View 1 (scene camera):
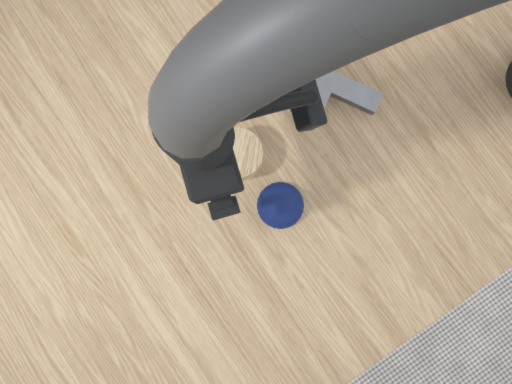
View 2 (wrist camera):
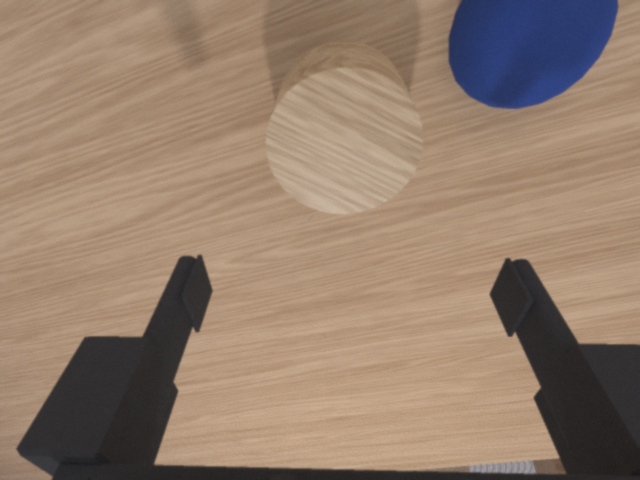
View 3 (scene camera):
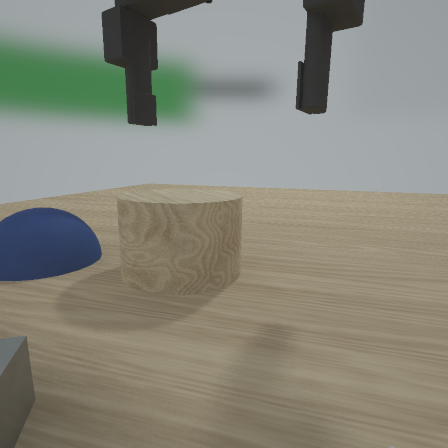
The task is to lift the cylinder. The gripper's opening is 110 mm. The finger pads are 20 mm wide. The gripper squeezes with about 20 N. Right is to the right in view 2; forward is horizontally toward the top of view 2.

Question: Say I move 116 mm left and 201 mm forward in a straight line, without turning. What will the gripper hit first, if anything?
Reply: Nothing
